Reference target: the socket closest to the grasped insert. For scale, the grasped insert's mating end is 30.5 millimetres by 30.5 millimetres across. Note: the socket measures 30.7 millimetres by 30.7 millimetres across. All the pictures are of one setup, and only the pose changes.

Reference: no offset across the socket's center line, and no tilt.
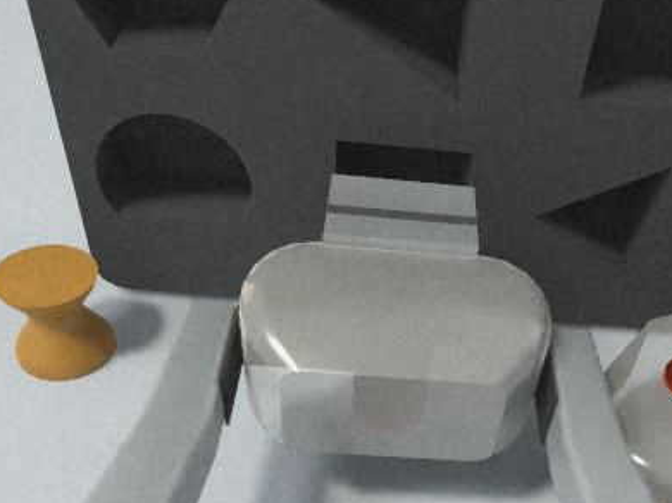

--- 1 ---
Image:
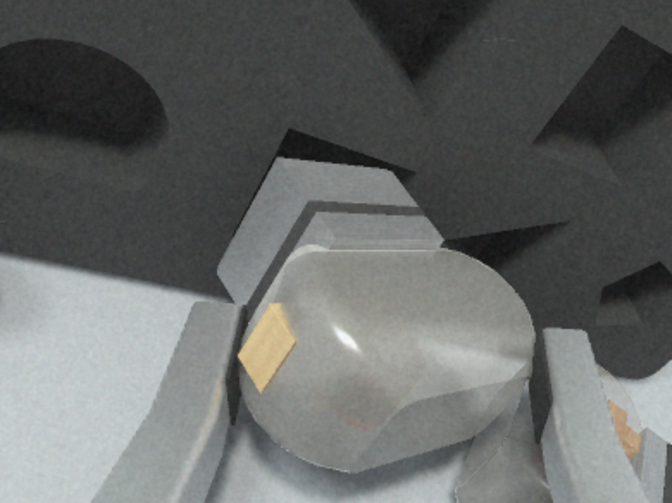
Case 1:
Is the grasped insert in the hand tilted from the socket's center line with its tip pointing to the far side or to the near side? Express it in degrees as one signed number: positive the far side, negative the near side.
-12

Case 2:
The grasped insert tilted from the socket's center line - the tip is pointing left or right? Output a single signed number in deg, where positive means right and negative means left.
-17

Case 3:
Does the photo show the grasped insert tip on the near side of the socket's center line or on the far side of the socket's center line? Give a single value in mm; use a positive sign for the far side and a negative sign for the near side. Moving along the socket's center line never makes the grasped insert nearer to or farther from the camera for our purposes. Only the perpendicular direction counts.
-3.5
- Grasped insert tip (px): [302, 216]

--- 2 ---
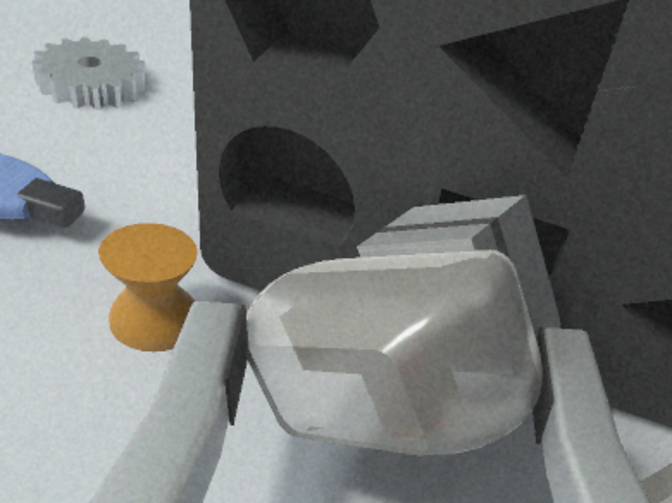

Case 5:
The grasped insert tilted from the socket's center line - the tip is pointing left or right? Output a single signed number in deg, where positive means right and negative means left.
19

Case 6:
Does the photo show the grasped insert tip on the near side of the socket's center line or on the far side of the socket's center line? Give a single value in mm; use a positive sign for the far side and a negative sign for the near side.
-6.6
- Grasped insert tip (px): [489, 262]
